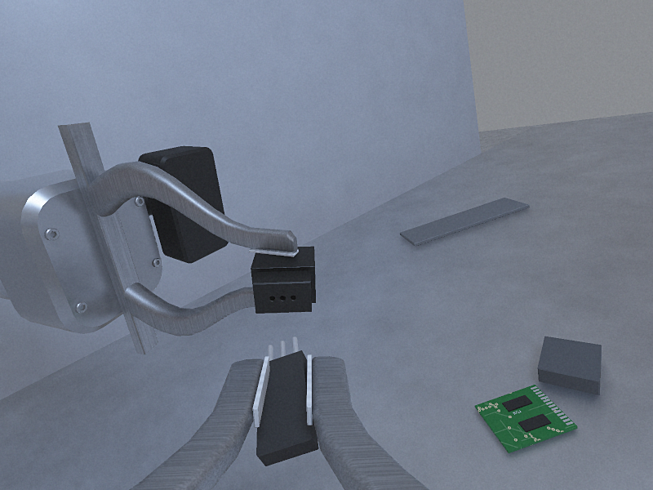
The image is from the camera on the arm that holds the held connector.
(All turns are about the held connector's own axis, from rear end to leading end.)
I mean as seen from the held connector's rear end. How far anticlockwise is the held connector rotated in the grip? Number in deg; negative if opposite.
17

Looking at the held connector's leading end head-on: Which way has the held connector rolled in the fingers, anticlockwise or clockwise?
Clockwise

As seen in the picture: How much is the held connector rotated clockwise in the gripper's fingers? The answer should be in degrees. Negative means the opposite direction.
-17

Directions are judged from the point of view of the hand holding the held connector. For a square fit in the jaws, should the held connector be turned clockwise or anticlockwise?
Clockwise
